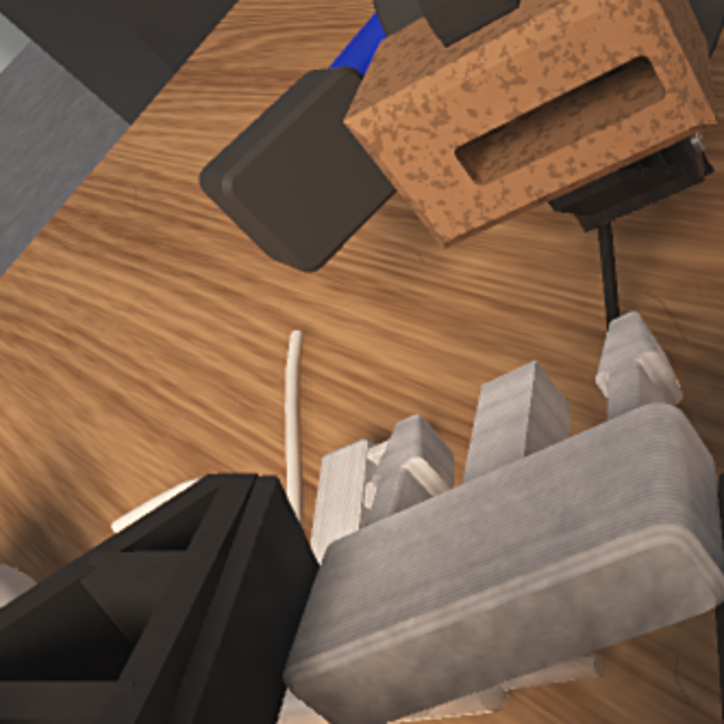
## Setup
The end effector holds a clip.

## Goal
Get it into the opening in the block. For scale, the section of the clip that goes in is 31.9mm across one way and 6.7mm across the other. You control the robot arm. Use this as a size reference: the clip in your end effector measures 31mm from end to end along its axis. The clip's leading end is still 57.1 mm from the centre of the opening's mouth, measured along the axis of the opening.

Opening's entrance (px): (557, 124)
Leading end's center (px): (527, 393)
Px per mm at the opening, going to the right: 6.9
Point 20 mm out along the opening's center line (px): (547, 199)
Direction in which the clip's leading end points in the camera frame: [0.02, -0.60, 0.80]
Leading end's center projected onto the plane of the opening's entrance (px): (560, 119)
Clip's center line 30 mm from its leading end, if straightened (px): (494, 663)
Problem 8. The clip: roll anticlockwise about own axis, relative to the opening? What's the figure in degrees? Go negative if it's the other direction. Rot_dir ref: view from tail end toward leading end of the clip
2
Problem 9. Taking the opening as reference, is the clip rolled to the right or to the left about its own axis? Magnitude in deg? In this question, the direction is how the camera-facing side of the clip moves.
Left, 2°
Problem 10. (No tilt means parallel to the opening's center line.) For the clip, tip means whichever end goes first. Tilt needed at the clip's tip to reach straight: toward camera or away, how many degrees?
Toward, 7°
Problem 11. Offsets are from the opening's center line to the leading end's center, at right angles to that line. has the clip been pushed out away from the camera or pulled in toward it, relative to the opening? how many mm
pulled in toward the camera, 1 mm
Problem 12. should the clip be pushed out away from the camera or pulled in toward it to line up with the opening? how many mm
pushed out away from the camera, 1 mm
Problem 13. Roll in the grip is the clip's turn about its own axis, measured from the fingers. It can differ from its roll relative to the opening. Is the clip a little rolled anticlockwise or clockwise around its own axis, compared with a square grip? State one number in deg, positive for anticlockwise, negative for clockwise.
28
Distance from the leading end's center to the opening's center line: 1 mm
